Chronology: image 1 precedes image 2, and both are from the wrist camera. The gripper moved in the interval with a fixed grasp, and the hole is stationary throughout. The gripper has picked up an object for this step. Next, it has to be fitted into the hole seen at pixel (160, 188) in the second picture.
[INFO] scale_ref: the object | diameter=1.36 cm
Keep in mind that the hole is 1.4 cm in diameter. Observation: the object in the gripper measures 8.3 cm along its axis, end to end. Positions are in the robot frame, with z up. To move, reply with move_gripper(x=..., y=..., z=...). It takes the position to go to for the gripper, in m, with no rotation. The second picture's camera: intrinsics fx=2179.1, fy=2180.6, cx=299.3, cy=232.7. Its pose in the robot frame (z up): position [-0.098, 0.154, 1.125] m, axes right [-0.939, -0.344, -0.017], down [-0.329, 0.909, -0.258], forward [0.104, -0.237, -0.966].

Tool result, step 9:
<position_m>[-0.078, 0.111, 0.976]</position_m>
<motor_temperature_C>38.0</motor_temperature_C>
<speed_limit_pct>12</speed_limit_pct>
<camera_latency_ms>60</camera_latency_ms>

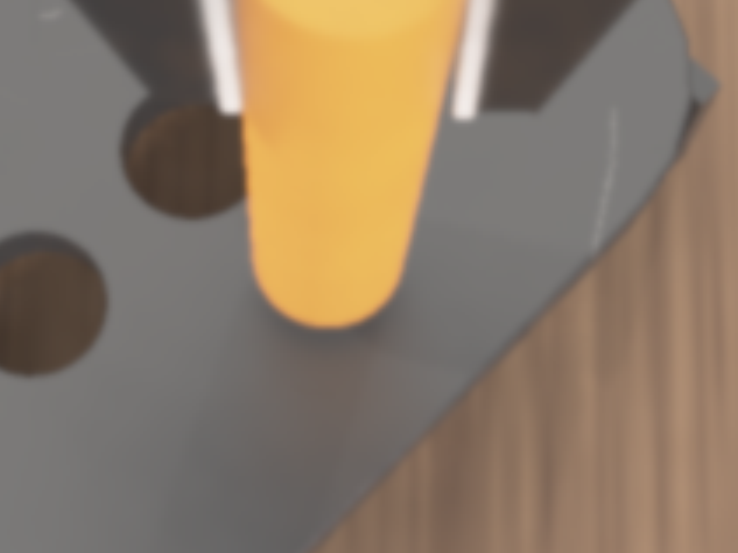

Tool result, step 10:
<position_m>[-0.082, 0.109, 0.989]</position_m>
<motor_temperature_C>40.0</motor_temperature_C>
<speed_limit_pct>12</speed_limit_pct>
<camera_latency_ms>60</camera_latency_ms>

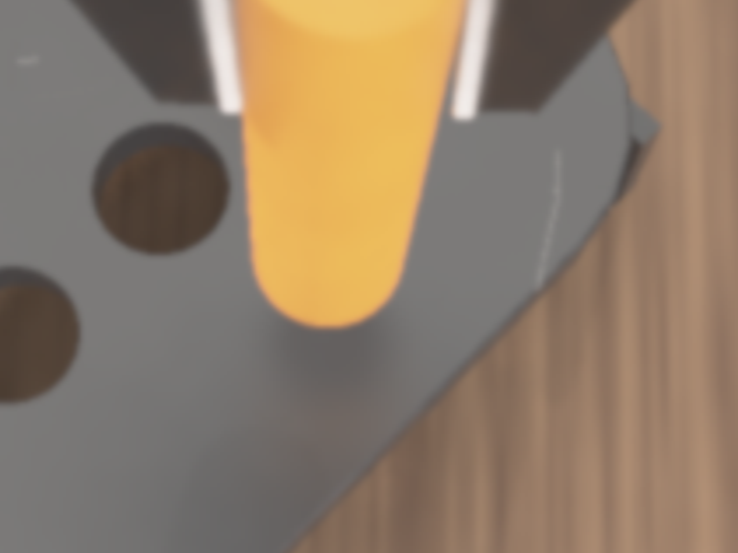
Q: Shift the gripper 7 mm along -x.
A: move_gripper(x=-0.089, y=0.109, z=0.989)
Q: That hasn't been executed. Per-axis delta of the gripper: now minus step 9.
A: [-0.004, -0.002, 0.013]
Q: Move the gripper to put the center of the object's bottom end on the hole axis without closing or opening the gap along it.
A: move_gripper(x=-0.062, y=0.104, z=0.989)
